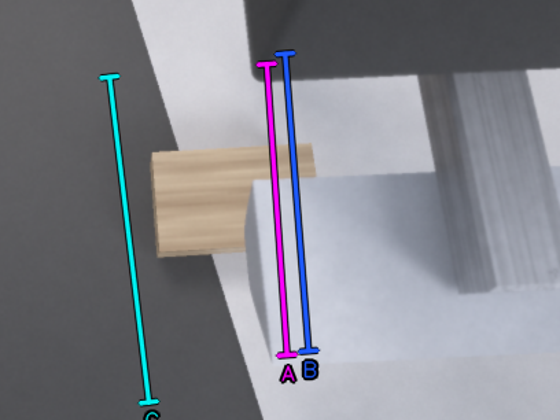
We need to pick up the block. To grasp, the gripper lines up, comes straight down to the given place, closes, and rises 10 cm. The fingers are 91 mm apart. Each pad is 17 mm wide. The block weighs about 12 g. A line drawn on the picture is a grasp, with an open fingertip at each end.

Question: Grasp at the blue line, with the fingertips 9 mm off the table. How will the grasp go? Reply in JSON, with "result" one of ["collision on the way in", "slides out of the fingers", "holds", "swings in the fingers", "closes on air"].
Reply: {"result": "holds"}
